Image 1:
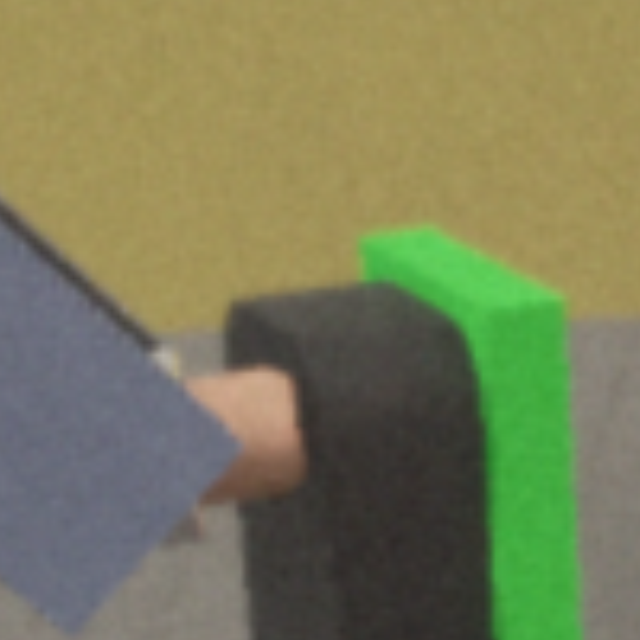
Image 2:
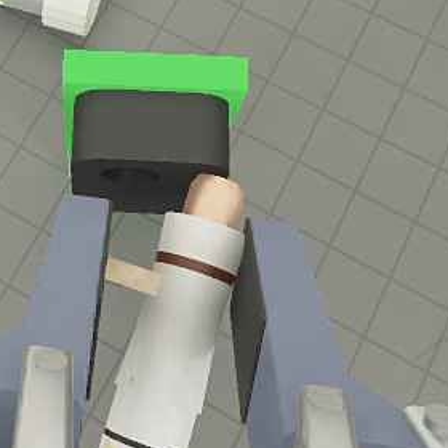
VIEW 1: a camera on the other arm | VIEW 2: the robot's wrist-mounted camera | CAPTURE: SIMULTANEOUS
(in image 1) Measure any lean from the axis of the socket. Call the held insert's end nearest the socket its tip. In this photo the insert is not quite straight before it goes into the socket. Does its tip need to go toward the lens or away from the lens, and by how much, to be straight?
Away from the lens, 16.1°
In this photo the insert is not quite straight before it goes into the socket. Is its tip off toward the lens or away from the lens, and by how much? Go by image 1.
Toward the lens, 16.1°
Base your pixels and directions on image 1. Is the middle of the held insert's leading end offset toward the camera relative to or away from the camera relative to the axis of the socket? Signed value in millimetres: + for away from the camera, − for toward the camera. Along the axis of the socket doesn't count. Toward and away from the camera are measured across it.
-18
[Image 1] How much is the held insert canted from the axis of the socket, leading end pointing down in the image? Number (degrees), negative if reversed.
-1.1
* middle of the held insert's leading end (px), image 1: x=297, y=427
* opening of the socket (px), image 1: x=264, y=436
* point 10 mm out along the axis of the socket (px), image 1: x=154, y=452
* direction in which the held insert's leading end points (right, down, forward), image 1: [0.99, -0.16, -0.02]
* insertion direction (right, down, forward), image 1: [0.95, -0.18, 0.26]
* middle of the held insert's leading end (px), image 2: x=219, y=181
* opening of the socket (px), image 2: x=130, y=175
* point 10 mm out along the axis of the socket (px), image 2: x=128, y=225
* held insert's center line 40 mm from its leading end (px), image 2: x=159, y=389
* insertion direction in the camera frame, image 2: [0.06, -0.93, 0.36]
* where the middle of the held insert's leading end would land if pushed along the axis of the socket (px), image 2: x=219, y=173
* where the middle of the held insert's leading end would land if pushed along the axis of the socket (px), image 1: x=315, y=425
